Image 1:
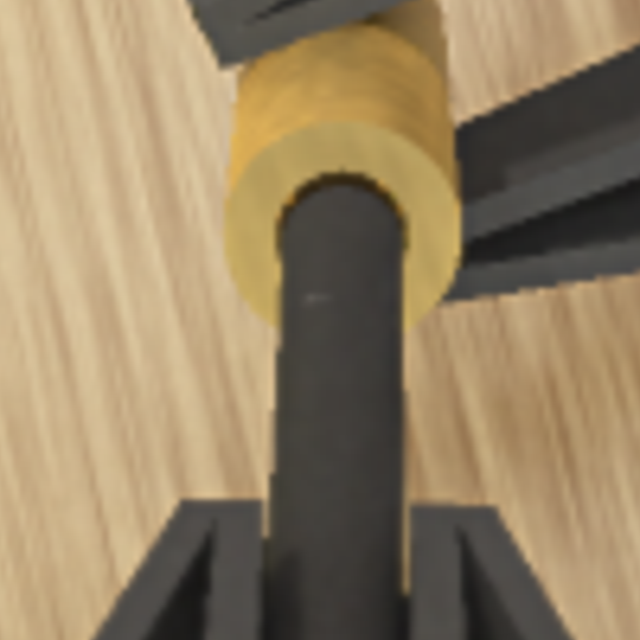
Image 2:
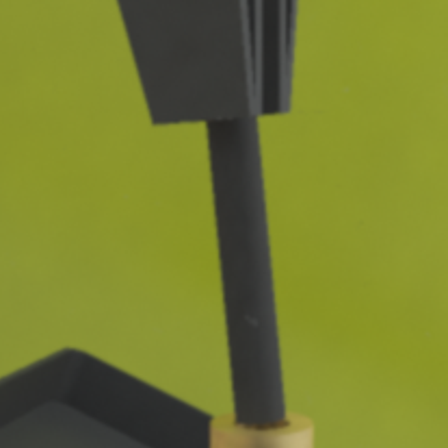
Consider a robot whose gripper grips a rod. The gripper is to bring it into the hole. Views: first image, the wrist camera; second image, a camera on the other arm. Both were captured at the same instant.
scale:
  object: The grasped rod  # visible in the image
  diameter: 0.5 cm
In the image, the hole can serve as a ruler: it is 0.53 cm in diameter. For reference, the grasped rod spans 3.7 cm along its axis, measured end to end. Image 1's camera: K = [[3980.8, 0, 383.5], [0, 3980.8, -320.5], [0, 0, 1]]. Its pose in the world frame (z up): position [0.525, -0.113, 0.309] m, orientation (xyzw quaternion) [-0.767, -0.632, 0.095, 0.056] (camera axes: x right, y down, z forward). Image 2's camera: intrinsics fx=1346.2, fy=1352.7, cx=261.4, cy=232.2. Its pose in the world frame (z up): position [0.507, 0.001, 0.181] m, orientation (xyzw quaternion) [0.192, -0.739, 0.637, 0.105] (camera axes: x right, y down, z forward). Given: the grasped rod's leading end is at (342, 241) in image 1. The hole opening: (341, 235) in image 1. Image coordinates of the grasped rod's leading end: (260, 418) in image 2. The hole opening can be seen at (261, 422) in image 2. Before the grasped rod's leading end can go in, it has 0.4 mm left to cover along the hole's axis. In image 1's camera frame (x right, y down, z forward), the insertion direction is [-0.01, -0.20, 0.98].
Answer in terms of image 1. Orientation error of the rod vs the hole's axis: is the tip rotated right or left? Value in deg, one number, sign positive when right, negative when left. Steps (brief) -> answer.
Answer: Tip at (342, 241)
30 mm back along its center line: (335, 623)
If it were straight, that would be at (339, 540)
The difference has a component of 2.6 px left
At about 29.37 px/mm, that's 2.6 / 29.37 = 0.1 mm
Its rear end leans asin(0.1 / 30) = 0° that way
Answer: 0
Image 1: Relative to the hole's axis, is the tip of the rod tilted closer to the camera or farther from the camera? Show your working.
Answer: If it were straight, the rod would be seen about 20° from end-on
It's seen about 26° from end-on
Its rear end leans 26 - 20 = 6° farther from the camera, so its tip points closer to the camera
Answer: Closer
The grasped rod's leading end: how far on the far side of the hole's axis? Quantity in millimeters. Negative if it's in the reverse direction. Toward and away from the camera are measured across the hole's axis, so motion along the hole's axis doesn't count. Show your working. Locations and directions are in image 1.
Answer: Image 1: tip at (342, 241), hole at (341, 235)
Image 2: tip at (260, 418), hole at (261, 422)
Let g be the gap along the axis, d the offset away from image 1's camera, and s the offset to the right in image 1
s ≈ 0.0 mm
In image 1 it looks 0.2 mm out along the axis: 0.33 g + 0.94 d = 0.2
In image 2 it looks 0.4 mm out along the axis: 0.97 g + 0.09 d - 0.24 s = 0.4
Solving: g = 0.4 mm, d = 0.1 mm
Answer: +0.1
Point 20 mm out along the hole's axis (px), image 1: (339, 420)
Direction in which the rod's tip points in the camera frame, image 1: [0.00, -0.30, 0.95]
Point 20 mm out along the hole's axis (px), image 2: (261, 215)
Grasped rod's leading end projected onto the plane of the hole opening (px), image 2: (260, 422)
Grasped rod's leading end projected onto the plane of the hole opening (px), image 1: (342, 238)
